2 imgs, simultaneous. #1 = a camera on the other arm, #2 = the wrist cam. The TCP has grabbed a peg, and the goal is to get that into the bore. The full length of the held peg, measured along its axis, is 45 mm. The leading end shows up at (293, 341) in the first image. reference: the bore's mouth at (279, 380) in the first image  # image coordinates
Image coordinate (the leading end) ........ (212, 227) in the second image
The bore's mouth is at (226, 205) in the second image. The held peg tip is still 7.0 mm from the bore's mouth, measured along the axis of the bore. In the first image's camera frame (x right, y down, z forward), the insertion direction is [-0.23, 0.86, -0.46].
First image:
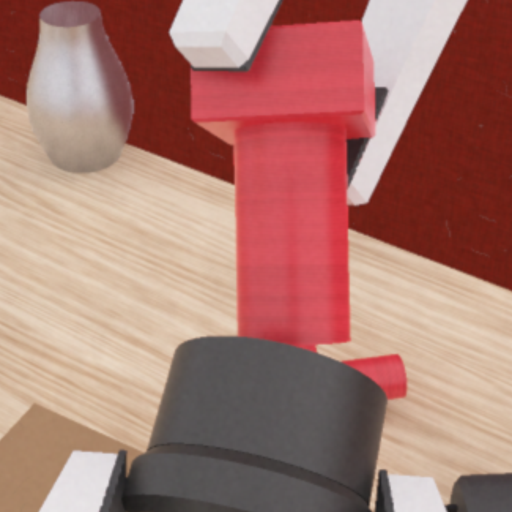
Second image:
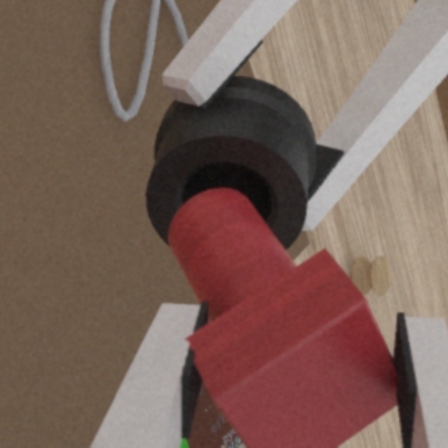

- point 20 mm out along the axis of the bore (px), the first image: (306, 259)
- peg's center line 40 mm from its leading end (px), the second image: (304, 374)
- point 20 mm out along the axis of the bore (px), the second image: (213, 272)
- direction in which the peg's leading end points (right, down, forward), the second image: [-0.43, -0.41, 0.81]
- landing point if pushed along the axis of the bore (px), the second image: (216, 206)
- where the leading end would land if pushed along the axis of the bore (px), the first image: (284, 385)
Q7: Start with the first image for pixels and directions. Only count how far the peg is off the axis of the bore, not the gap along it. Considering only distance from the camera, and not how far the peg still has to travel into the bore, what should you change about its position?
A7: Move it closer to the camera
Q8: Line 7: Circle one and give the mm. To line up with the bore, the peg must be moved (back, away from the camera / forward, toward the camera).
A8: Forward, toward the camera, 1.7 mm
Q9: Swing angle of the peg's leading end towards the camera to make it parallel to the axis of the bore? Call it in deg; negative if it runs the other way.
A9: 24
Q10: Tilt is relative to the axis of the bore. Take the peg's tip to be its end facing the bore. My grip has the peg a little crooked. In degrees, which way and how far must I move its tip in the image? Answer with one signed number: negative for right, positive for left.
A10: 14°
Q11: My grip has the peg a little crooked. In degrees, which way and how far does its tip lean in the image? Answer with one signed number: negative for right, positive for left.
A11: -14°
